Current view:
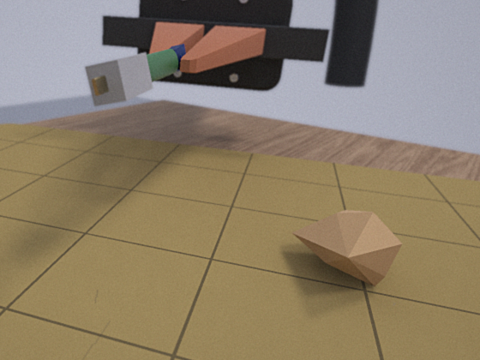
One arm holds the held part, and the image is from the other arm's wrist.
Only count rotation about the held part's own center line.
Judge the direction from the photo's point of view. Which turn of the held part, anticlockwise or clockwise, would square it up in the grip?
clockwise
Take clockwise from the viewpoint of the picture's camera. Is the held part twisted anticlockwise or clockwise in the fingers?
anticlockwise
